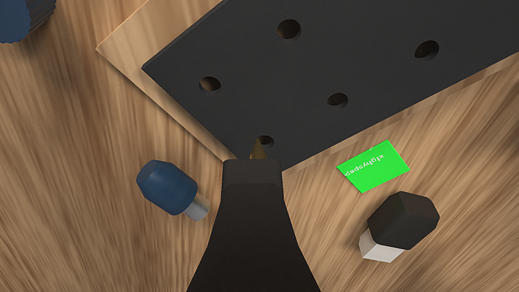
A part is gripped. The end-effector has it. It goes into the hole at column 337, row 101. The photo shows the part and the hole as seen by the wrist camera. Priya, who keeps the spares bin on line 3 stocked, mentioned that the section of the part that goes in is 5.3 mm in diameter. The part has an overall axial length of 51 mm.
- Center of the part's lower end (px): (257, 138)
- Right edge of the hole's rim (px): (348, 99)
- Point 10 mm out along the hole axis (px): (343, 119)
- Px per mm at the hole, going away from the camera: 2.4
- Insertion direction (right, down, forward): [-0.02, -0.66, 0.75]
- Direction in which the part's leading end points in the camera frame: [-0.02, -0.74, 0.68]
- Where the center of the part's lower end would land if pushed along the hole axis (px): (257, 110)
